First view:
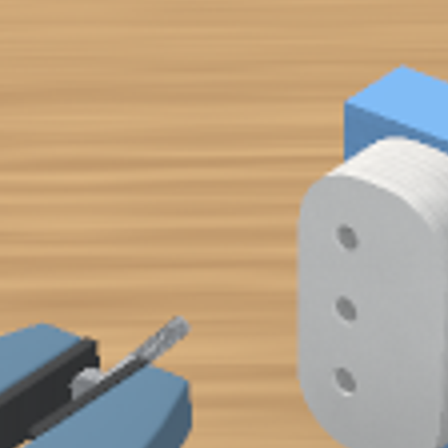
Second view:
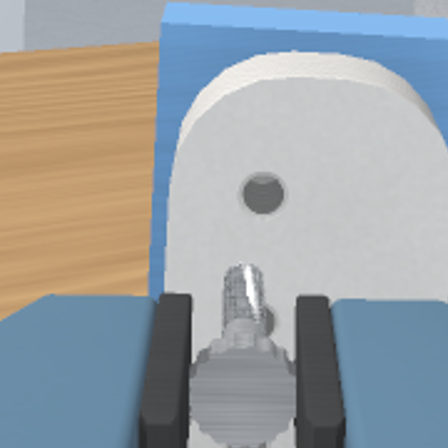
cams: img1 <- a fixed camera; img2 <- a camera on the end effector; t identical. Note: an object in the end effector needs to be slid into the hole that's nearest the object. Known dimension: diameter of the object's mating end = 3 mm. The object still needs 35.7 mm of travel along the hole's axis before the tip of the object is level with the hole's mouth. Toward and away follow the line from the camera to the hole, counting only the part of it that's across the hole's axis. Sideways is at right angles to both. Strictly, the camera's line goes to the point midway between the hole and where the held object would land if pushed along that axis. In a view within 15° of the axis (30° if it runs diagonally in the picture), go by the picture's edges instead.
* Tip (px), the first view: [182, 325]
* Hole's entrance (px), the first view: [345, 239]
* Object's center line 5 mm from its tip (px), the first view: [159, 343]
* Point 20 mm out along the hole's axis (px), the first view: [261, 297]
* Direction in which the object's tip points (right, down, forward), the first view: [0.59, -0.45, 0.68]
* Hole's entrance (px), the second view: [263, 195]
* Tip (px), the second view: [244, 279]
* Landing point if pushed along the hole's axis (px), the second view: [245, 168]
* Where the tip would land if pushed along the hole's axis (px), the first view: [336, 220]
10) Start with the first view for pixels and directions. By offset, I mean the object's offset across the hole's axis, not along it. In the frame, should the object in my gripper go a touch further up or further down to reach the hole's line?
down
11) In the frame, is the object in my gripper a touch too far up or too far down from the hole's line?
up
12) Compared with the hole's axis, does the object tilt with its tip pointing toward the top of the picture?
Yes
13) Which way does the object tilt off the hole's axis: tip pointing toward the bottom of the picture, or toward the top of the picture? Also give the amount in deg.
4° up
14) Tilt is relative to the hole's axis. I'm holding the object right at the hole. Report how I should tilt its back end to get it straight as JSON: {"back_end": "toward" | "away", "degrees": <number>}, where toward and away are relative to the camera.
{"back_end": "toward", "degrees": 3}
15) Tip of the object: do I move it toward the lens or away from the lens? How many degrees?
Away from the lens, 3°
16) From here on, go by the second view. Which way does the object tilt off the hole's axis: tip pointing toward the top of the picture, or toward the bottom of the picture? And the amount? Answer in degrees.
5° up
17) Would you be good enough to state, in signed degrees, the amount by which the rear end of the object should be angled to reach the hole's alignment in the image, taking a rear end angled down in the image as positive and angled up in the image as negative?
-5°
